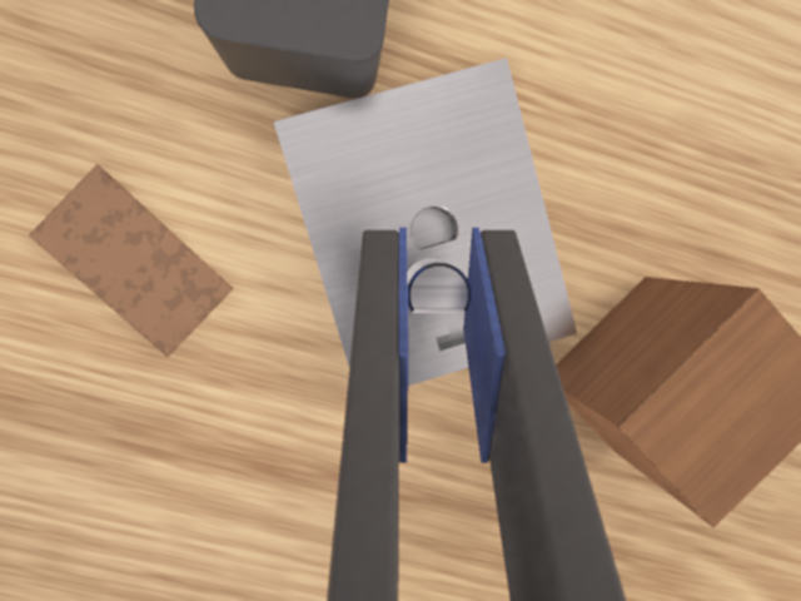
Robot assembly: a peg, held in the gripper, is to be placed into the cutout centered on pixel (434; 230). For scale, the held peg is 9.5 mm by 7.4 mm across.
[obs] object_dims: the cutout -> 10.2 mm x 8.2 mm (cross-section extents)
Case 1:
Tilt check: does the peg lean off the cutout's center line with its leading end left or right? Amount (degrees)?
Right, 5°

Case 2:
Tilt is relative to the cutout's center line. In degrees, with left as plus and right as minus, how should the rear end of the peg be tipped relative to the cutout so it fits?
-5°

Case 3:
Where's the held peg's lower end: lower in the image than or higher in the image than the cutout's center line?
Lower

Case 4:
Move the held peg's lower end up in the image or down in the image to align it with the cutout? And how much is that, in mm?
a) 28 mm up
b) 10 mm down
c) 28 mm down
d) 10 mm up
d

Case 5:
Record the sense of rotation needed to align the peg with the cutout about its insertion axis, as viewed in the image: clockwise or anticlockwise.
anticlockwise

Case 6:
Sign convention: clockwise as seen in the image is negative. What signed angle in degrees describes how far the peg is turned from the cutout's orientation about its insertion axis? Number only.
-16

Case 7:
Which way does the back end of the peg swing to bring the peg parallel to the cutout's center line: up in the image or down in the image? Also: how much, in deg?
0°

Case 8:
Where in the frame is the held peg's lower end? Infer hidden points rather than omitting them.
[429, 283]

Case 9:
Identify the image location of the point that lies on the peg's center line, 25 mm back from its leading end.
[438, 293]

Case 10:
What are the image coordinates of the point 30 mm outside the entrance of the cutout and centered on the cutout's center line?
[462, 225]

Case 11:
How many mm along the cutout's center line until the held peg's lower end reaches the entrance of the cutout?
Unclear when looking along the axis: roughly 5 to 19 mm. A look from the side would settle it.

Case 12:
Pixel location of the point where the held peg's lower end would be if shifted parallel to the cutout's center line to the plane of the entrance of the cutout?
[419, 278]
